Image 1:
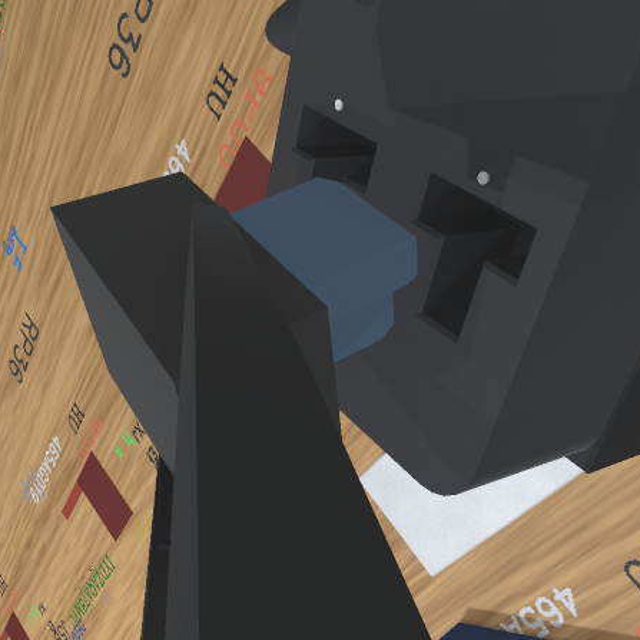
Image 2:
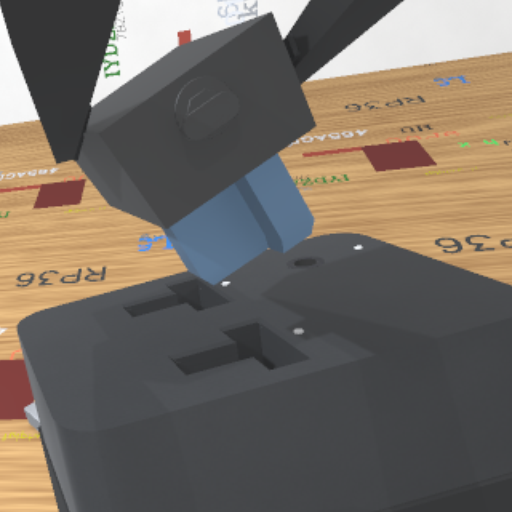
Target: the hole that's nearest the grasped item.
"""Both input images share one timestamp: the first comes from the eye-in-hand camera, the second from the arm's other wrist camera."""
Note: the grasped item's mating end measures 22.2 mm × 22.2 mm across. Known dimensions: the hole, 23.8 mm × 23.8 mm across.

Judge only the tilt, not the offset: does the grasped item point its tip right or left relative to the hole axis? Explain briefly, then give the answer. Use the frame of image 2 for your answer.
Tip at (247,255)
30 mm back along its center line: (173,131)
If it were straight, that would be at (228,108)
The difference has a component of 57.7 px left
At about 5.43 px/mm, that's 57.7 / 5.43 = 10.6 mm
Its back end leans asin(10.6 / 30) = 21° that way, so its tip points right
=> right
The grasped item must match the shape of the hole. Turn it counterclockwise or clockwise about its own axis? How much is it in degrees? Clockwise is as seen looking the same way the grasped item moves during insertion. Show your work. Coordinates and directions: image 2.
Across its tip, its midline runs from (207,281) to (287,227)
Matched to the hole, that would run from (207,281) to (287,227)
So it's rolled about 0°
=> 0°
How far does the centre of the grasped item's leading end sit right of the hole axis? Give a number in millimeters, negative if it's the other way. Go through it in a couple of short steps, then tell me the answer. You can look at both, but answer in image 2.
Tip at (247,255), hole at (231,350)
Gap along the axis ≈ 21.9 mm
Pushed straight in, it lands at (259,350)
Its miss has a component of 27.4 px right
Scale that way ≈ 4.84 px/mm
Offset = 27.4 / 4.84 = 5.7 mm
=> 5.7
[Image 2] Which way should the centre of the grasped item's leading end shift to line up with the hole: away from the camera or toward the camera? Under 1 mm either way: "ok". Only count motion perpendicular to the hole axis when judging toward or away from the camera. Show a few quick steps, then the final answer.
Image 2: tip at (247,255), hole at (231,350)
Image 1: tip at (378,263), hole at (456,265)
Let g be the gap along the axis, d the offset away from image 2's camera, and s the offset to the right in image 2
s ≈ 5.7 mm
In image 2 it looks 19.0 mm out along the axis: 0.9 g + 0.44 d - 0.01 s = 19.0
In image 1 it looks -2.0 mm across the axis (down is positive): -0.81 d - 0.58 s = -2.0
Solving: g = 22.0 mm, d = -1.6 mm
=> away
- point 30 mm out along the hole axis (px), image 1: (316,286)
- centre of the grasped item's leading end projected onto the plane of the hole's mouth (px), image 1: (479,248)
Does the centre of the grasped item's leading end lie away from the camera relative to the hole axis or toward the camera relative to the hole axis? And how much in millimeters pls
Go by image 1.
toward, 5.5 mm
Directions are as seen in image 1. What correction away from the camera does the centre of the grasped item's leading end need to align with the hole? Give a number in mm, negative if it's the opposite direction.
5.5
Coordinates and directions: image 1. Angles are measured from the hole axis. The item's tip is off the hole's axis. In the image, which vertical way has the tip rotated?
Up
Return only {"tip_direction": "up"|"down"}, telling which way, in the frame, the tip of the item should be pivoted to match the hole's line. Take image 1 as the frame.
{"tip_direction": "down"}
